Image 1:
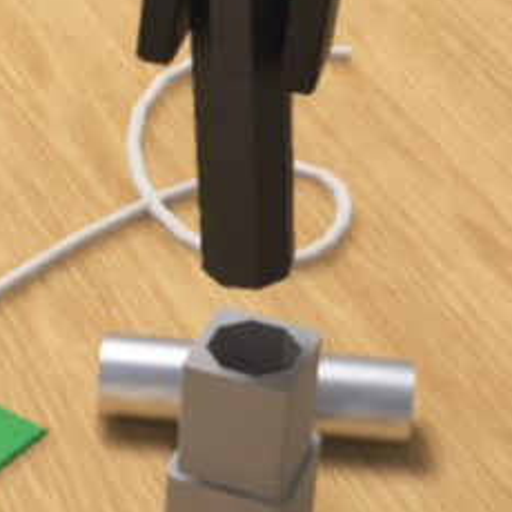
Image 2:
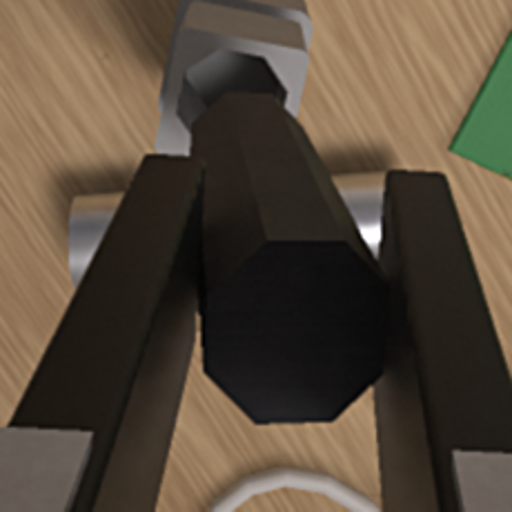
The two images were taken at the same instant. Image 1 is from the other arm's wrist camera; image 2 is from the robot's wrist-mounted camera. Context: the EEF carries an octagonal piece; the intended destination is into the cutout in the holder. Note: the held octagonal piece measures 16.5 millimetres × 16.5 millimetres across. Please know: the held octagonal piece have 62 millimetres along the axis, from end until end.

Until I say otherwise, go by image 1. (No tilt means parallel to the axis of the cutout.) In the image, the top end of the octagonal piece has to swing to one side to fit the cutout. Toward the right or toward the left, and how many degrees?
Toward the right, 5.2°
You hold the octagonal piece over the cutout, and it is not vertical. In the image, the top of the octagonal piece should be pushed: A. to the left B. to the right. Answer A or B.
B
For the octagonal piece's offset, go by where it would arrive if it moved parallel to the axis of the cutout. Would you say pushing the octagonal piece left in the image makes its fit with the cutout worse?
Yes
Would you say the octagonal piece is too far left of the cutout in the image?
Yes
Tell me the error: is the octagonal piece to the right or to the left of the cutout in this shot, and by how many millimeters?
To the left, 2.3 millimeters
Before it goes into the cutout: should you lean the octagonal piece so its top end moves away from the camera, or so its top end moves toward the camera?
away
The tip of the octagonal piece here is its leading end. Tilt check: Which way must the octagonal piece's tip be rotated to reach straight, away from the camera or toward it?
The tip must be rotated 2.4° toward the camera.
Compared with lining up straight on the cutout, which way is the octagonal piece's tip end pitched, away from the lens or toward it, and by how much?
Away from the lens, 2.4°
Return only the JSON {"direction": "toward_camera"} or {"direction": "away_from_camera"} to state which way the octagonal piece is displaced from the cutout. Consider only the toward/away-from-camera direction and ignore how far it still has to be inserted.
{"direction": "away_from_camera"}
